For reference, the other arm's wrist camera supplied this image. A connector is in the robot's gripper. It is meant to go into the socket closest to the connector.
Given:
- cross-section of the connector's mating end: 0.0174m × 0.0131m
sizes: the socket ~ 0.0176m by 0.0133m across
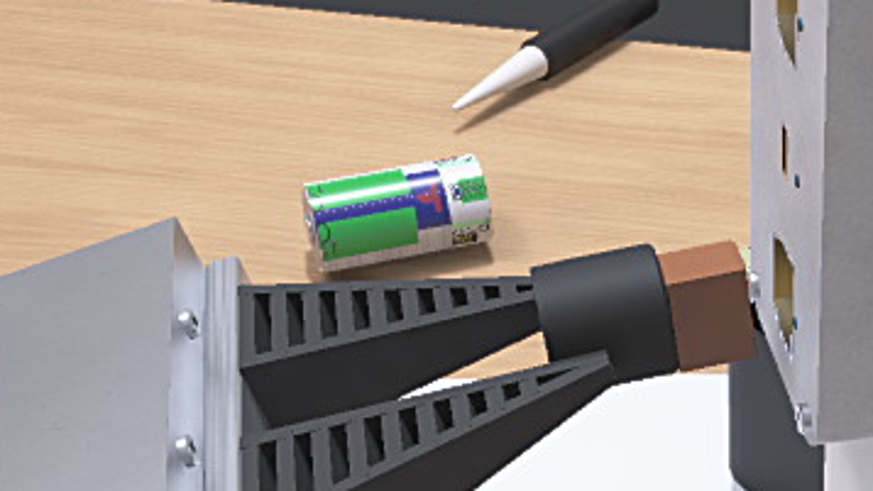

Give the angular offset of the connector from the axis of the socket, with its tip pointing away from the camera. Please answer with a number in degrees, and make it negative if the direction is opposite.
-4

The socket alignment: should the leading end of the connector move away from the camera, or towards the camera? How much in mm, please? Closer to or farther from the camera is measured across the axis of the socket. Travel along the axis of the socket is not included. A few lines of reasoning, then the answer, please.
Tip at (743, 291), socket at (782, 290)
Gap along the axis ≈ 6.3 mm
Pushed straight in, it lands at (781, 286)
Its miss has a component of 0.9 px away from the camera
Scale that way ≈ 1.17 px/mm
Offset = 0.9 / 1.17 = 0.8 mm
Answer: Towards, 0.8 mm

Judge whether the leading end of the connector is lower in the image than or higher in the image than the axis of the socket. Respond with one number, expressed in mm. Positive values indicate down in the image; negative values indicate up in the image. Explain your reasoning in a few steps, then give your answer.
Tip at (743, 291), socket at (782, 290)
Gap along the axis ≈ 6.3 mm
Pushed straight in, it lands at (781, 286)
Its miss has a component of 3.4 px up in the image
Scale that way ≈ 6.14 px/mm
Offset = 3.4 / 6.14 = 0.6 mm
Answer: -0.6

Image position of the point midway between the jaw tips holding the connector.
(600, 326)

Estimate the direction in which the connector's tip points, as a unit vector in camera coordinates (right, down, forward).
[0.97, -0.21, 0.16]

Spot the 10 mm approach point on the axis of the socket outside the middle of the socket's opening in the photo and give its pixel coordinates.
(722, 297)

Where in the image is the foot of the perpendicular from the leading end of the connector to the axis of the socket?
(745, 294)
